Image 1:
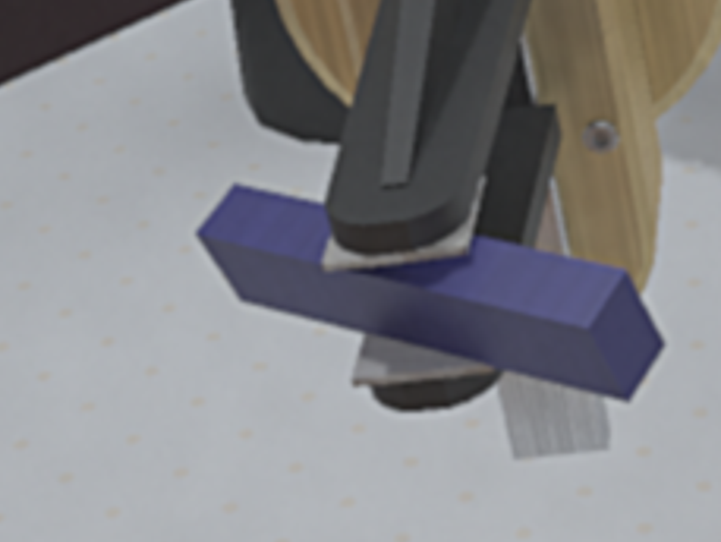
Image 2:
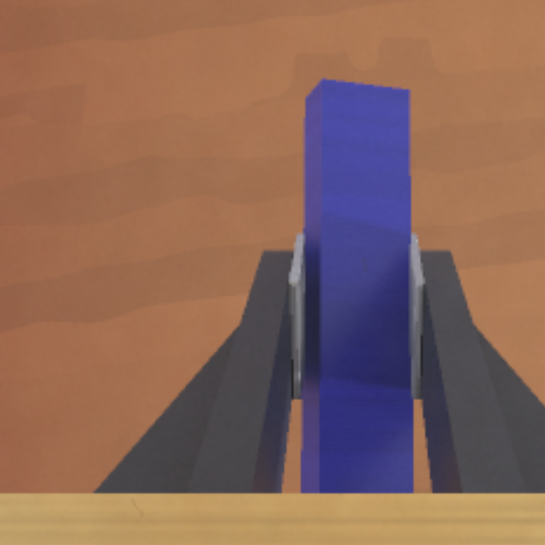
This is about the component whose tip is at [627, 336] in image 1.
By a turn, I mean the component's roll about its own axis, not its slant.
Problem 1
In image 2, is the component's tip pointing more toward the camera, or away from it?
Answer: away

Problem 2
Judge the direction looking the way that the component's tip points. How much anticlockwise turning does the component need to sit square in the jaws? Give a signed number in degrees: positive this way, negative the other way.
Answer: 19

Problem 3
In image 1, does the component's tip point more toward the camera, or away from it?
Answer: toward
